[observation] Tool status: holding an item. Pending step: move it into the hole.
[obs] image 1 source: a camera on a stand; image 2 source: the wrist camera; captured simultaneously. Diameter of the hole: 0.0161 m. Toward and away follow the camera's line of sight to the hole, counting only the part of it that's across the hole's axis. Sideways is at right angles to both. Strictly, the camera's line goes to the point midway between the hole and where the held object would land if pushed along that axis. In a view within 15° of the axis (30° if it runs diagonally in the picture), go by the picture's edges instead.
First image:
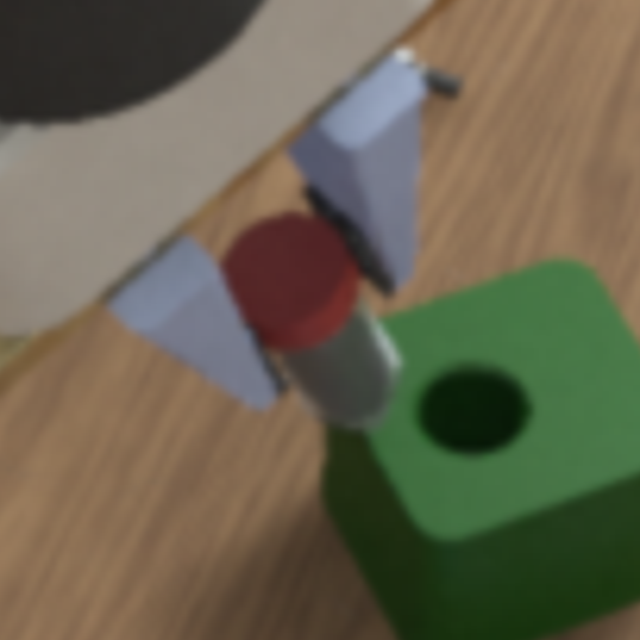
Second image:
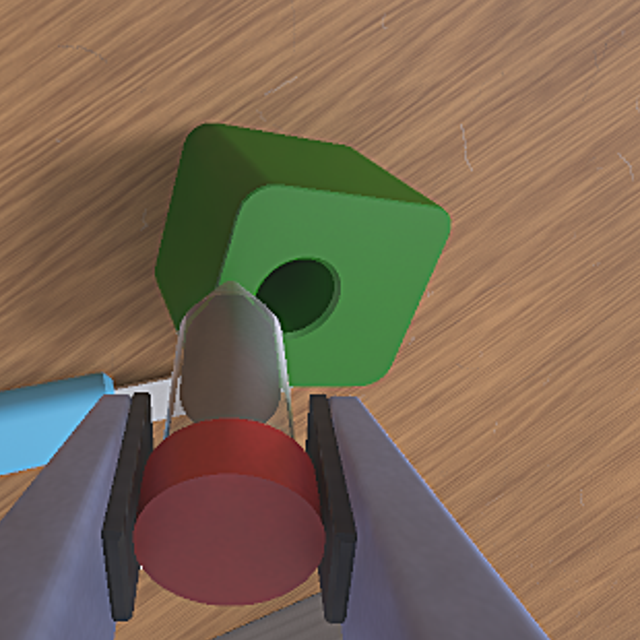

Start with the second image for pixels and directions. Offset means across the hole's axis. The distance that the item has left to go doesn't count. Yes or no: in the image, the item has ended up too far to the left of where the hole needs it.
Yes
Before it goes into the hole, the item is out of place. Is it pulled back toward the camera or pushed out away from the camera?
Pulled back
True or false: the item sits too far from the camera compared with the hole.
False
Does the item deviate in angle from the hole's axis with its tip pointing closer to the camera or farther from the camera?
farther
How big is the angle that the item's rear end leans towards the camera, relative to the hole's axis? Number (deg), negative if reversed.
12
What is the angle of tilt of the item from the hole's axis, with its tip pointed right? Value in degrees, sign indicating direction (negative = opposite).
14
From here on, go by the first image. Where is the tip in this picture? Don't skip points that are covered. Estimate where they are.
[372, 419]
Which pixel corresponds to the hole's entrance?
[471, 408]
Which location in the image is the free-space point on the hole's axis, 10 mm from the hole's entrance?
[473, 367]
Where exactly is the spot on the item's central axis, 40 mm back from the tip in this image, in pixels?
[296, 292]
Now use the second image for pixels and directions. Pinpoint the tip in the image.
[230, 290]
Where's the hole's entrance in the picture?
[296, 299]
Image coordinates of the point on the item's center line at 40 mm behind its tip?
[229, 485]
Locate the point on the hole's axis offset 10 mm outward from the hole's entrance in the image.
[321, 332]
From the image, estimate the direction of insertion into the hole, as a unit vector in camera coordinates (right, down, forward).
[-0.31, -0.44, 0.84]
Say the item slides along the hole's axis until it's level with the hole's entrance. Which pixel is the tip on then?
[226, 283]
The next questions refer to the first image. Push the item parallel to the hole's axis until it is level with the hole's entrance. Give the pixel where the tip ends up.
[372, 429]
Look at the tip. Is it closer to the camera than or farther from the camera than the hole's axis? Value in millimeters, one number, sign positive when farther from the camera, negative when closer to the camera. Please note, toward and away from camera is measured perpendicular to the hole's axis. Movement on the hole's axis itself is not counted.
-4.3
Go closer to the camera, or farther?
Farther.
